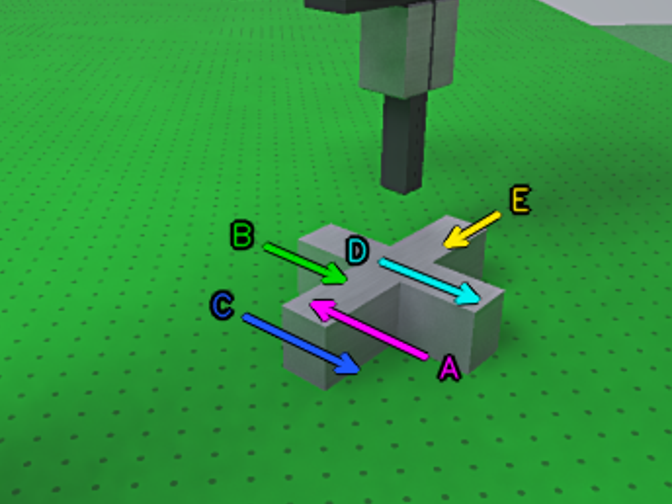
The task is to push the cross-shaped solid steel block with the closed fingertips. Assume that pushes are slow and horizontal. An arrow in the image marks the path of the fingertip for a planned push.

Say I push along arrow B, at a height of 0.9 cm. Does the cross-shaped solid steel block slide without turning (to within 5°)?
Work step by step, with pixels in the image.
The push goes from (266, 246) to (342, 279).
In the image, it goes mostly right.
The center of mass is at (393, 292). Projected to the push's height, it's at (393, 300).
The push's line passes through the center of mass.
Pushing right, through the center of mass, slides it with almost no turn.
Answer: Yes
